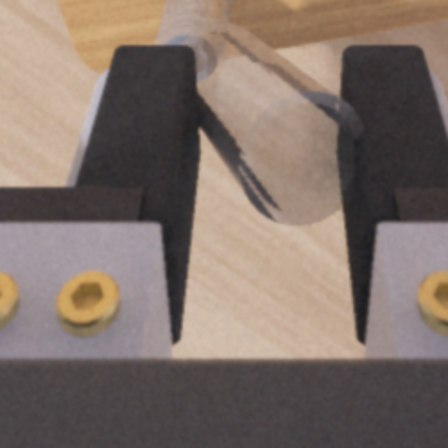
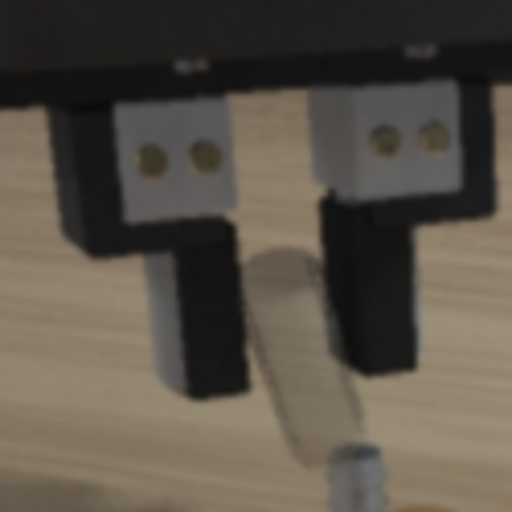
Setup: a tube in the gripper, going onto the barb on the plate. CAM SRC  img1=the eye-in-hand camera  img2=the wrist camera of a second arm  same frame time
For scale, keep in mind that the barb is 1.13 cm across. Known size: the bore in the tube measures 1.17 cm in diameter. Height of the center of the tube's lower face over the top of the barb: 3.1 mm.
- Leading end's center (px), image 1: (219, 69)
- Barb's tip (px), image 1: (188, 59)
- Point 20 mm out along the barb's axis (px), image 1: (173, 144)
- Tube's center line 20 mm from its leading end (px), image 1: (258, 110)
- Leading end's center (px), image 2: (329, 439)
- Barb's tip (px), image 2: (356, 451)
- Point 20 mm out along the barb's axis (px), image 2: (352, 342)
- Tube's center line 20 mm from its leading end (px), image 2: (300, 354)
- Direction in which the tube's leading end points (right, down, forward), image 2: [0.18, 0.65, 0.74]
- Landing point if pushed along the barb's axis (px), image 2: (329, 456)
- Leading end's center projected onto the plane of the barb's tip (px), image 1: (220, 58)
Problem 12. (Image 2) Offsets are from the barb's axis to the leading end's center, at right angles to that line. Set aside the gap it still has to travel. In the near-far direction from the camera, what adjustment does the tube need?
Move it farther from the camera.
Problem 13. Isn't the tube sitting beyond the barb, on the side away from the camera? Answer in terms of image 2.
No
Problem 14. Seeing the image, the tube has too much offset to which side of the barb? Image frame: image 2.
The left
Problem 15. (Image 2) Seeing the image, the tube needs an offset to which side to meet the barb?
The right
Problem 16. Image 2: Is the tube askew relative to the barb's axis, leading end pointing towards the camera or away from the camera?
Away
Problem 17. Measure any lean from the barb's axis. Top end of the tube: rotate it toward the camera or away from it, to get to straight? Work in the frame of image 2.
Away
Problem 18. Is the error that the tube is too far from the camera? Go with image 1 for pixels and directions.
No
